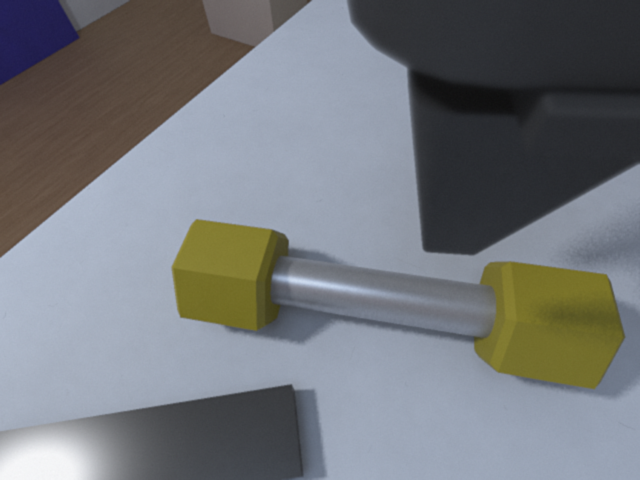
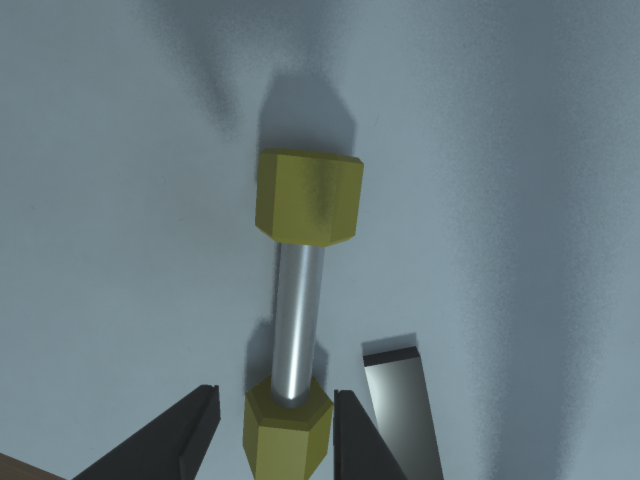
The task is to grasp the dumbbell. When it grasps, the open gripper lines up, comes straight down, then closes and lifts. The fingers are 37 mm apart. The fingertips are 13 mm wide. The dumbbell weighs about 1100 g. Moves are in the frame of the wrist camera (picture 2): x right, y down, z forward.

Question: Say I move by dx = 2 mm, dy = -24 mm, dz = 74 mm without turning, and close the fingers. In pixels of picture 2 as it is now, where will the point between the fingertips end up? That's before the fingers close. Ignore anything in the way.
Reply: (298, 292)

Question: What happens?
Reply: It slips out of the fingers as they lift.
